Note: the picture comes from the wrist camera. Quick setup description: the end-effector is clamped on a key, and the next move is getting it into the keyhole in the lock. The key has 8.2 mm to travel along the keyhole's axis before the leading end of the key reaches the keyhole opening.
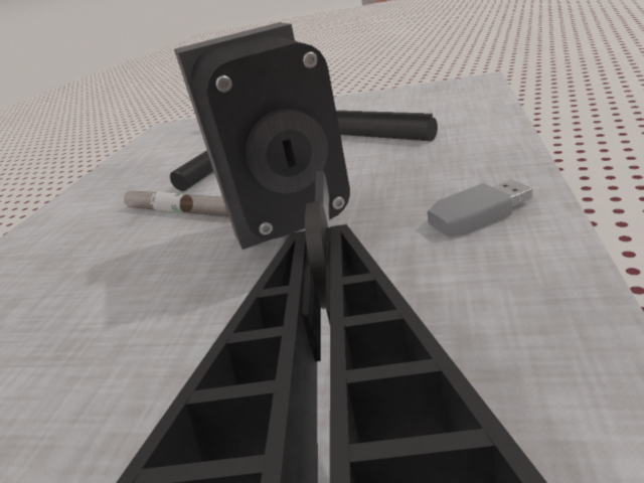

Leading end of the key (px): [322, 180]
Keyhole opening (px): [289, 153]
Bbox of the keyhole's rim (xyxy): [281, 138, 296, 168]
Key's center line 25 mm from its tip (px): [322, 220]
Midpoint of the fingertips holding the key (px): [323, 250]
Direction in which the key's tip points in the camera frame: [0.00, -0.52, 0.85]
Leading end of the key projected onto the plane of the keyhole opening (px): [313, 172]
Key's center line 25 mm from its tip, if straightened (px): [356, 210]

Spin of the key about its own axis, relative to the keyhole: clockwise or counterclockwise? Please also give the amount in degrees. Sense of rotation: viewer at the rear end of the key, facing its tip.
0°

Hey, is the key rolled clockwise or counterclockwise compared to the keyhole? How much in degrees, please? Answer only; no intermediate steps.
0°

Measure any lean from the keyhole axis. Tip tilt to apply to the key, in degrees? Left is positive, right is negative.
+21°

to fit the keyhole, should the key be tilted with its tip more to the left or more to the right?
left

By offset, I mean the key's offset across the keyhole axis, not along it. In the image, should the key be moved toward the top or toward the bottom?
Top

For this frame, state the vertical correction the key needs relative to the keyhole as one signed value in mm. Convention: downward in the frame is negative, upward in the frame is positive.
+7.0 mm

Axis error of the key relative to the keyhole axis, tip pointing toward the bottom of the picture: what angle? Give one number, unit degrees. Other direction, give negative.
-5
